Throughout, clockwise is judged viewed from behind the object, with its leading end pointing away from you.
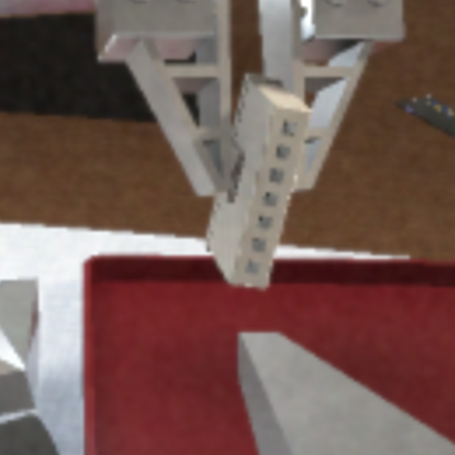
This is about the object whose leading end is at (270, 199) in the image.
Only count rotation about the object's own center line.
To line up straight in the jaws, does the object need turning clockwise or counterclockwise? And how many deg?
clockwise, 11°
